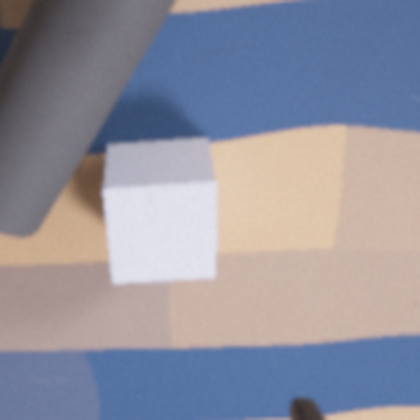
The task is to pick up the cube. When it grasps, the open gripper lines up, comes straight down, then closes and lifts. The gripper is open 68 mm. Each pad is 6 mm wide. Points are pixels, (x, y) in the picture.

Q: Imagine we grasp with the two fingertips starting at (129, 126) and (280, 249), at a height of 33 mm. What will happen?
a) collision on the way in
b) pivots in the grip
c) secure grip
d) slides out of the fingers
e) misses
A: d
